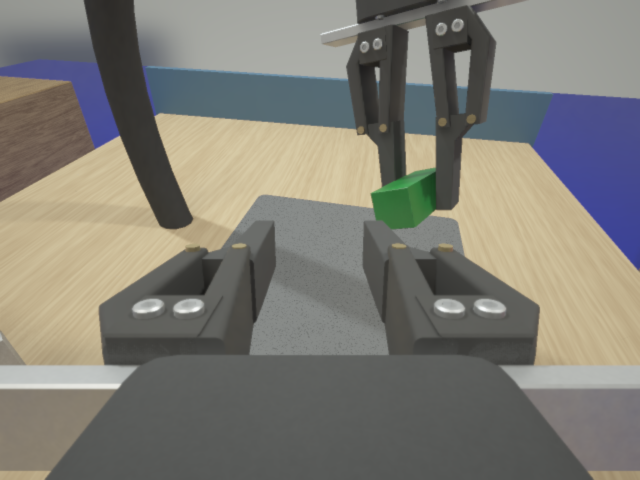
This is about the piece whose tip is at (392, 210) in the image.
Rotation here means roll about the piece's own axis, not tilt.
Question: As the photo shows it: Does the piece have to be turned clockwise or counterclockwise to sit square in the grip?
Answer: clockwise
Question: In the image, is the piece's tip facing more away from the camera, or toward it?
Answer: toward
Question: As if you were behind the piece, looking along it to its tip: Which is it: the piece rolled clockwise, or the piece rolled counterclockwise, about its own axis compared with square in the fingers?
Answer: clockwise
